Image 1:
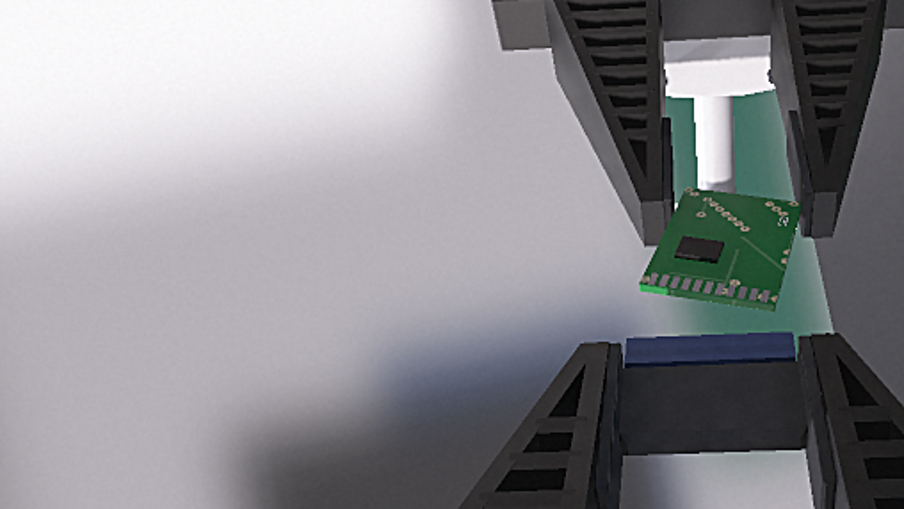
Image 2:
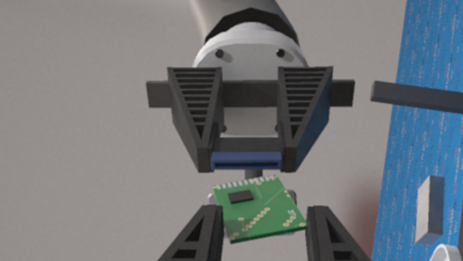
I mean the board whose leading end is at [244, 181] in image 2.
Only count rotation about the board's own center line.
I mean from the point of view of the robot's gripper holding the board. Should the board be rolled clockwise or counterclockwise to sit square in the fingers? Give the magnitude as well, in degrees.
4° clockwise
